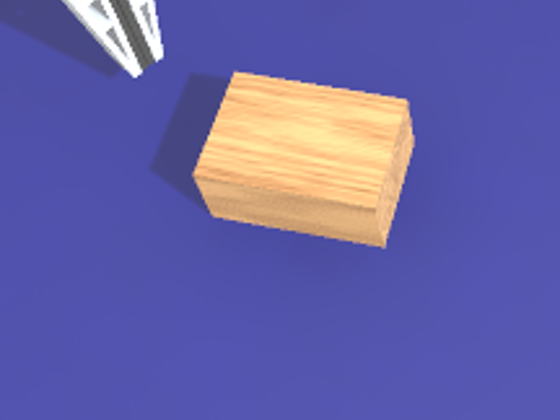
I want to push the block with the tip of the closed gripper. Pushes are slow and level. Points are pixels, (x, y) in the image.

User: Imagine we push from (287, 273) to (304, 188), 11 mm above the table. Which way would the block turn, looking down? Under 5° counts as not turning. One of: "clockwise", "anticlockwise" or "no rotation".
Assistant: no rotation
